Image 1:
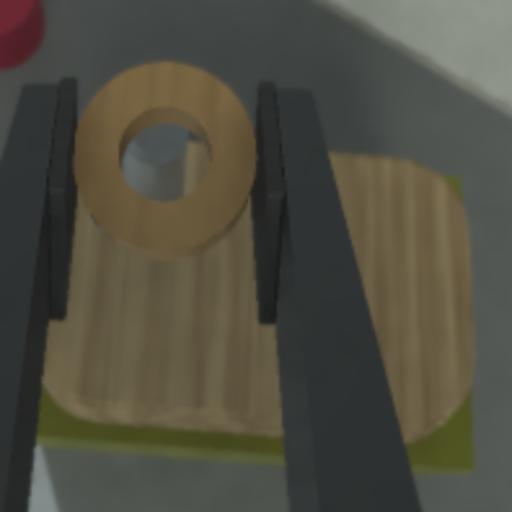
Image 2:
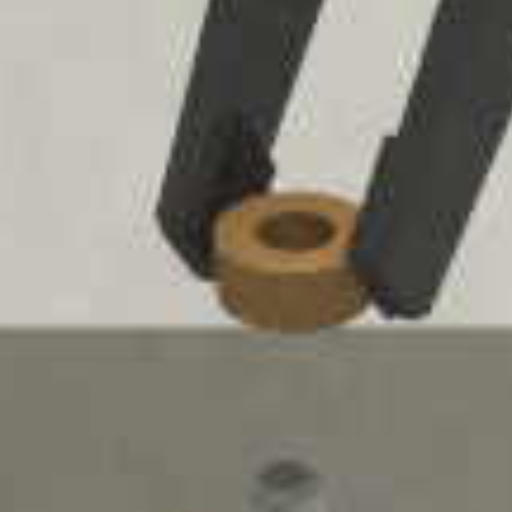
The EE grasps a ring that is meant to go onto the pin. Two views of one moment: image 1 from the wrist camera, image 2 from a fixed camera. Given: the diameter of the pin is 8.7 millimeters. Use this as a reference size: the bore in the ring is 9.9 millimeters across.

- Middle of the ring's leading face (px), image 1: (166, 168)
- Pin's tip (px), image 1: (154, 128)
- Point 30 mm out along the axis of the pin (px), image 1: (157, 41)
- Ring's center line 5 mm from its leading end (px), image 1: (165, 159)
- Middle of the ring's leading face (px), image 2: (296, 292)
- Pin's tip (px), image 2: (285, 475)
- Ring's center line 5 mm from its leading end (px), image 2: (295, 257)
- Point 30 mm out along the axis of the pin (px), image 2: (262, 277)
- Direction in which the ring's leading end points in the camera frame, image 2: [0.03, 0.90, 0.43]
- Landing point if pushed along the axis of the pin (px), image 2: (310, 421)
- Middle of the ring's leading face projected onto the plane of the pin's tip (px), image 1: (164, 215)
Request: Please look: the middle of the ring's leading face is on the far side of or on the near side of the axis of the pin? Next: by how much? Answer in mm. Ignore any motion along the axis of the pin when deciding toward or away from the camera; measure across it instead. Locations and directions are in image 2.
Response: Far side, 10.3 mm
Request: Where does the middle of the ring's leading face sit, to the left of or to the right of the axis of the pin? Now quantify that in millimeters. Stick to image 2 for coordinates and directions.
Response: Right, 3.9 mm
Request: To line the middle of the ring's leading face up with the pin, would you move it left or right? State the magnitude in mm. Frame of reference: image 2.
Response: Left, 3.9 mm
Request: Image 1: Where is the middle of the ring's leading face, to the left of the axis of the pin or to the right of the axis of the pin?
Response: Right
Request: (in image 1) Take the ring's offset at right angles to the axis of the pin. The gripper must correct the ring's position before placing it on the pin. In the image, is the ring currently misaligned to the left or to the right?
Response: To the right
